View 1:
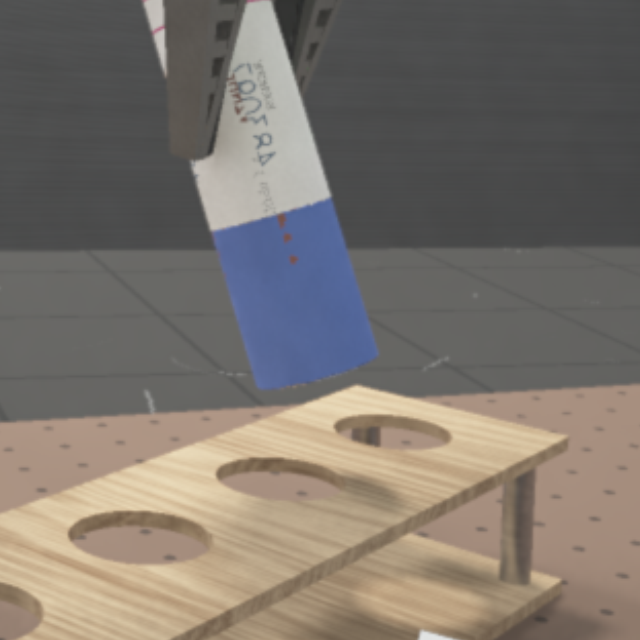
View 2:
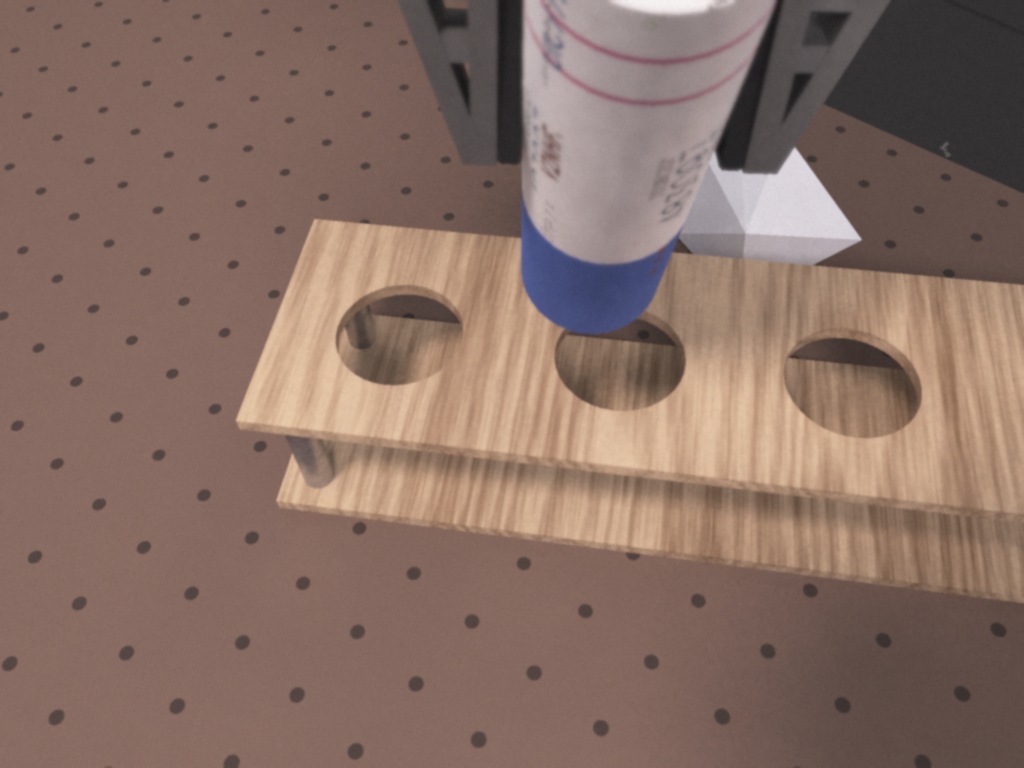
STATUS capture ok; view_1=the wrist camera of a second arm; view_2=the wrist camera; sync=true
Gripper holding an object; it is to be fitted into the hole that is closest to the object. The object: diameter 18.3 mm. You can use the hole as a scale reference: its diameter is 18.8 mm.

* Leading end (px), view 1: (318, 372)
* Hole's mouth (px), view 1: (280, 478)
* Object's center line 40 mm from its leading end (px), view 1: (239, 109)
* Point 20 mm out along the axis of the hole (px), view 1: (285, 341)
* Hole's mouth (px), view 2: (619, 356)
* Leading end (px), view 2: (590, 268)
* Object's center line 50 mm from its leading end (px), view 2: (638, 32)
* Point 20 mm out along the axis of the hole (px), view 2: (629, 260)
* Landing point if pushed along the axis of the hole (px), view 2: (586, 339)
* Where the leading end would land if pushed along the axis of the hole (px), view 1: (313, 474)
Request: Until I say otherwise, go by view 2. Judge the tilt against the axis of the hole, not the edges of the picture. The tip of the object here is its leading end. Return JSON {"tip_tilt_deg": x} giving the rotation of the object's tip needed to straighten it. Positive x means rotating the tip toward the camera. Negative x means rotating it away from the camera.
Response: {"tip_tilt_deg": 20}
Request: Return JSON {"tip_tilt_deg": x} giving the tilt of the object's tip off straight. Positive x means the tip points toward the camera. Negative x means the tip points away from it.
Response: {"tip_tilt_deg": -20}
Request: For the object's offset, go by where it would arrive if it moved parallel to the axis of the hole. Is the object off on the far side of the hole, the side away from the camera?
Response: Yes
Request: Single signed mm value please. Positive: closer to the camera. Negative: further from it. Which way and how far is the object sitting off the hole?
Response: -3
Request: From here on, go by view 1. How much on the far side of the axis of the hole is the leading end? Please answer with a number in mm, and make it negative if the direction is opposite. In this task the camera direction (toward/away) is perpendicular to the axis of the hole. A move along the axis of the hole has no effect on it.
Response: 3
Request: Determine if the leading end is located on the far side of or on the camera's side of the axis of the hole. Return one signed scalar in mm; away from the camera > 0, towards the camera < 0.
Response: 3
